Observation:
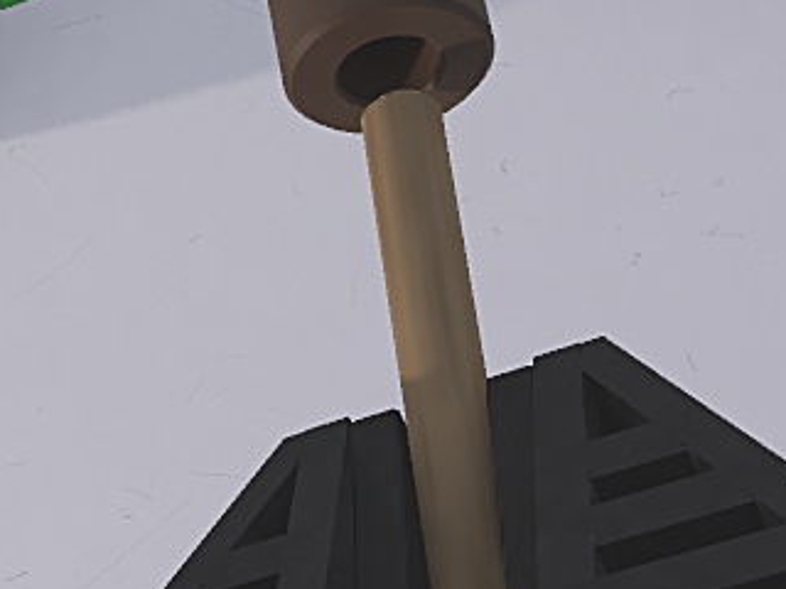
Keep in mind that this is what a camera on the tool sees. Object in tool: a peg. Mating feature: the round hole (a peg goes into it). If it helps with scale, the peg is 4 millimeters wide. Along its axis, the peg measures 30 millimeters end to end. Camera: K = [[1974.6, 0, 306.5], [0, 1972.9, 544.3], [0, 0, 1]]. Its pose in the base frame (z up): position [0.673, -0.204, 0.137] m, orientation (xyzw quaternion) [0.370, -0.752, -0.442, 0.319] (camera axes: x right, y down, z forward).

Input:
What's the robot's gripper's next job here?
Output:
Tilt the peg's rear end 2° to the right, pivoting on its tip. Move the peg 0.8 mm toward the viewer. Then guide it straight in.
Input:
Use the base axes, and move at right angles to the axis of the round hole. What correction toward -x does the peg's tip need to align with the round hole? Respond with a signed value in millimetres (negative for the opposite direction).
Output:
-0.8
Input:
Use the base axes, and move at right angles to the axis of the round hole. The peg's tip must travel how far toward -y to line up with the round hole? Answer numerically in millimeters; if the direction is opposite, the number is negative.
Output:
0.2
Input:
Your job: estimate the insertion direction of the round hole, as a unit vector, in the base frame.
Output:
[0.00, 0.00, -1.00]
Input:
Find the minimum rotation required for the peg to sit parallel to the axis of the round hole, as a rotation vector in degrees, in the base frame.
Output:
[2, -1, 0]
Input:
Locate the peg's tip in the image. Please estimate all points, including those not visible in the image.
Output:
(400, 108)
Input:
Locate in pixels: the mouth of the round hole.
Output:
(390, 72)
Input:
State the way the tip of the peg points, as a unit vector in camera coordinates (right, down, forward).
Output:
[-0.11, -0.91, 0.40]
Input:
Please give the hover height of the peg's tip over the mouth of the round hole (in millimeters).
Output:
1.6 mm
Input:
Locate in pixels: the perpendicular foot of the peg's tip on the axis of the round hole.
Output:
(395, 99)
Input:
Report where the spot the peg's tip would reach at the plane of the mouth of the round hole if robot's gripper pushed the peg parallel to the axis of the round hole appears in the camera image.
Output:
(394, 81)
